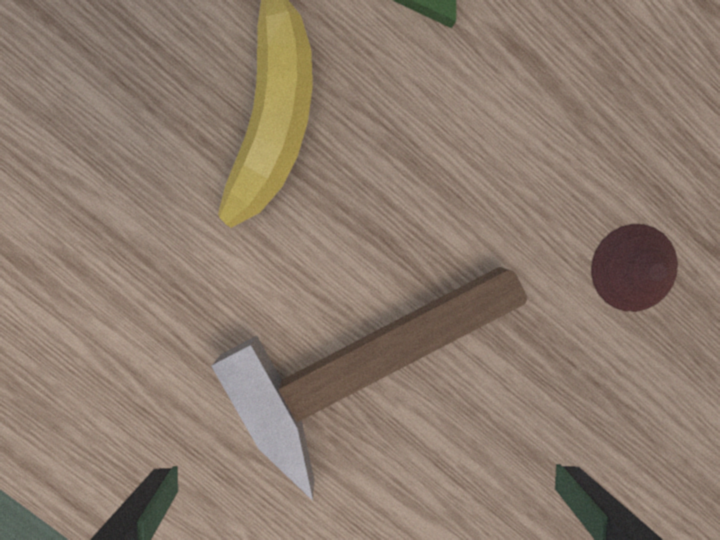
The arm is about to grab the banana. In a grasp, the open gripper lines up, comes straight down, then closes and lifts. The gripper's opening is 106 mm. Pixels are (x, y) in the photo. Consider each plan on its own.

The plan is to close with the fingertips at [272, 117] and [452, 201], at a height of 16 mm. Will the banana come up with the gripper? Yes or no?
No

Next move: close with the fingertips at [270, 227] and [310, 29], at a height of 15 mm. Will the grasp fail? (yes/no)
yes
